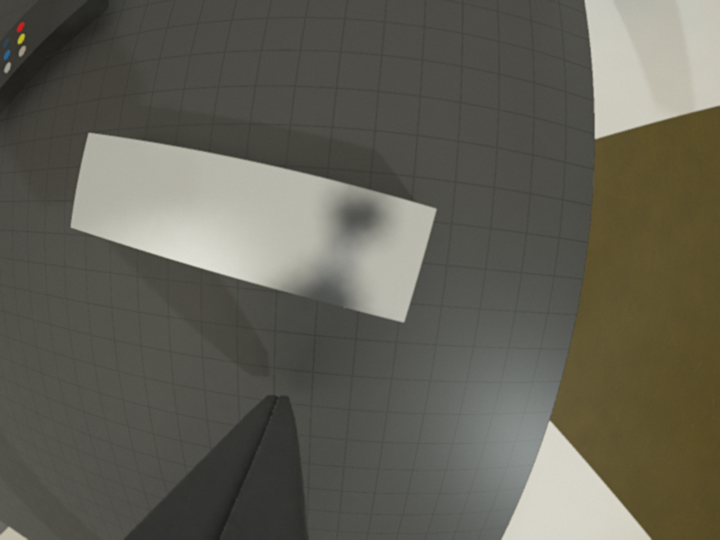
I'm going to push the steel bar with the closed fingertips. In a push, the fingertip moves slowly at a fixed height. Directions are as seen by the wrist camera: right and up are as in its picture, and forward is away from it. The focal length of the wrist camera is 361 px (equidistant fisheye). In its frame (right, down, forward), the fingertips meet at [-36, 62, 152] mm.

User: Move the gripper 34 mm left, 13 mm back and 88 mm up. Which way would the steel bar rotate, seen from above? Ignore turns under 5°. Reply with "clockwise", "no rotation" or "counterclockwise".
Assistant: clockwise

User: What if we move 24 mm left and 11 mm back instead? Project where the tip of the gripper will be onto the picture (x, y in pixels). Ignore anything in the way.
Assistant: [221, 411]

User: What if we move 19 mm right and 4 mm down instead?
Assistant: [321, 417]
